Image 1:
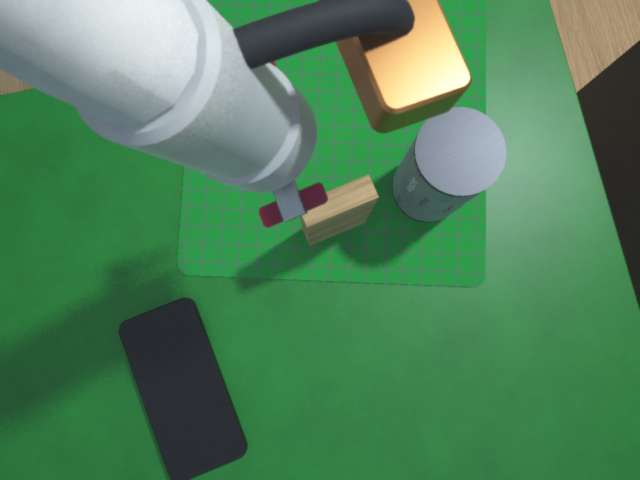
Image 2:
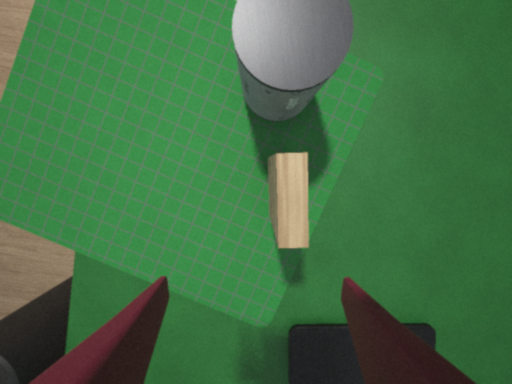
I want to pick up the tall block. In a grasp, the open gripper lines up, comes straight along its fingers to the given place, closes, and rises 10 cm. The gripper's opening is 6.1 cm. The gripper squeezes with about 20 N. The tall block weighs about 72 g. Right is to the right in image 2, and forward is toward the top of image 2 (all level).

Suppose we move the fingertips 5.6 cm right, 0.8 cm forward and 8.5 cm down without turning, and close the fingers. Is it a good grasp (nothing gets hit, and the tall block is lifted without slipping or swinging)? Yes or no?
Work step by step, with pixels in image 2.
Open fingertips: (295, 218) and (390, 218)
Their height above the table: 10.4 cm
Way in: a finger hits the tall block at (296, 236).
Answer: No
